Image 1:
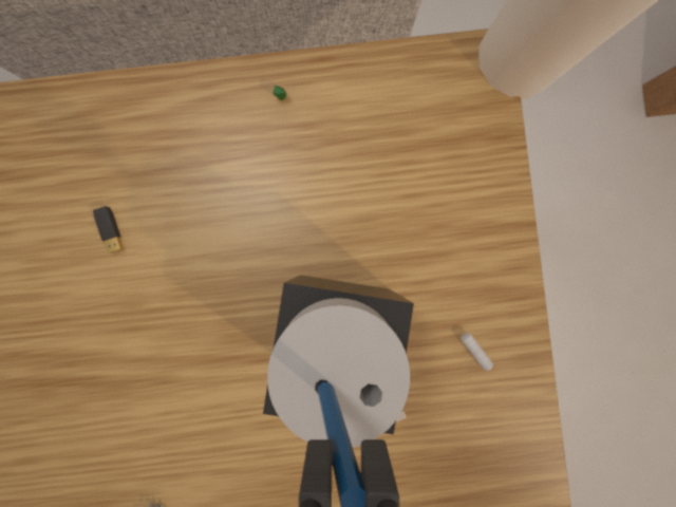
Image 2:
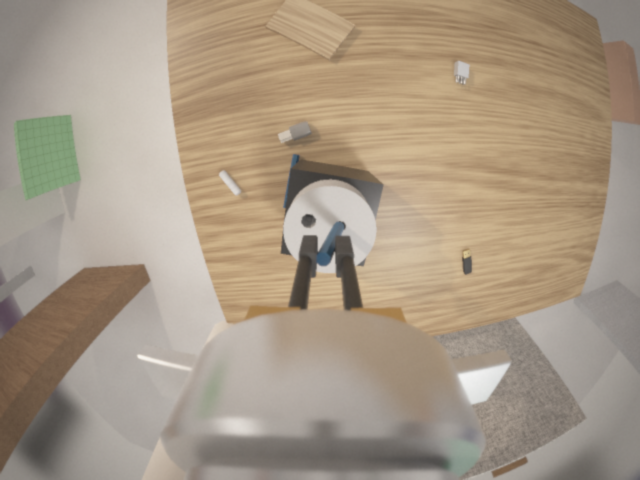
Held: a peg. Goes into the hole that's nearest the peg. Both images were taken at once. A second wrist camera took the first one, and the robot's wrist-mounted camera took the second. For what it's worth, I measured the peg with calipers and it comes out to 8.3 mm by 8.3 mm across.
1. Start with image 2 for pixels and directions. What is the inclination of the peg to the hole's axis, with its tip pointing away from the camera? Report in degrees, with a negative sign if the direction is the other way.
6
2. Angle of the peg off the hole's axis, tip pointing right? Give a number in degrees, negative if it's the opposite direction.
9
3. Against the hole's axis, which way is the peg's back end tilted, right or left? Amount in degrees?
9° left
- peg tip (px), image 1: (325, 389)
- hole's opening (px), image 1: (322, 387)
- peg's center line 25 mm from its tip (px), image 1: (332, 417)
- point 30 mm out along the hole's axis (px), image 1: (319, 416)
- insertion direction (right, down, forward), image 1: [0.00, 0.01, 1.00]
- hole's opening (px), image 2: (340, 226)
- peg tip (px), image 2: (338, 226)
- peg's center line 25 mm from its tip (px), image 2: (334, 235)
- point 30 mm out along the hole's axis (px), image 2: (342, 240)
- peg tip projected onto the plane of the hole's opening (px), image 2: (338, 225)
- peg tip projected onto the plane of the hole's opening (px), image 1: (325, 388)
